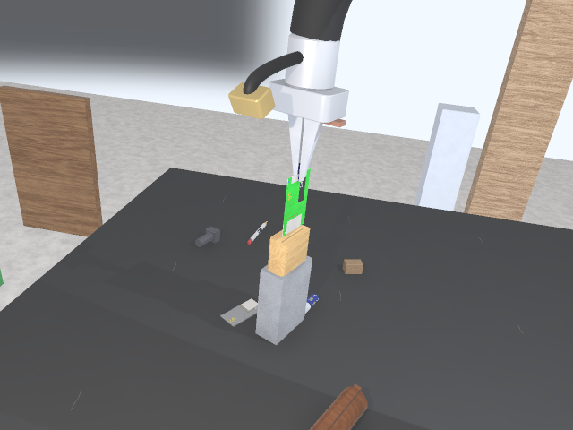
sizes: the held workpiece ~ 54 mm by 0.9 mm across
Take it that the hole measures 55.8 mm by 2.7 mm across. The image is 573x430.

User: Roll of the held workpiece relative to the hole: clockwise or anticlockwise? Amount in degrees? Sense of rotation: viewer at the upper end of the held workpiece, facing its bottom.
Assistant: 0°

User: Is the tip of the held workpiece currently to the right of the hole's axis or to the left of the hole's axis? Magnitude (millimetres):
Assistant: 0 mm

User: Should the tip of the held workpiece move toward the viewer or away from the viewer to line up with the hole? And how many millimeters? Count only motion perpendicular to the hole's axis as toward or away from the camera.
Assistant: Unclear from this view: somewhere between 5 mm toward and 8 mm away. I'd look again from closer, or from another side.

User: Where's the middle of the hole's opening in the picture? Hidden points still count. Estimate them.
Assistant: (292, 234)

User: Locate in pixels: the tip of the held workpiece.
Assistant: (293, 229)

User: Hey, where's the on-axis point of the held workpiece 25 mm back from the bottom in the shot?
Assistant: (295, 214)

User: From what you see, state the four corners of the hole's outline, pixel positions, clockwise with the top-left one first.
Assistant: (280, 241), (302, 227), (304, 228), (282, 242)

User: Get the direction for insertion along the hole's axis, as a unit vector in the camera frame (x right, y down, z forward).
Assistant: [-0.10, 0.89, 0.44]

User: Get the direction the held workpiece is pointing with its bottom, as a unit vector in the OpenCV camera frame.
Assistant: [-0.10, 0.89, 0.44]

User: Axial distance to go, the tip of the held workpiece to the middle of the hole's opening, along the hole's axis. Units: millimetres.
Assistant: 8 mm

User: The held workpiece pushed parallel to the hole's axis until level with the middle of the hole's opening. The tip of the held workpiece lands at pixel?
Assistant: (292, 234)

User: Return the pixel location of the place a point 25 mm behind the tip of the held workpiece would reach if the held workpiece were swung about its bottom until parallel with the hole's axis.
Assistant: (295, 214)
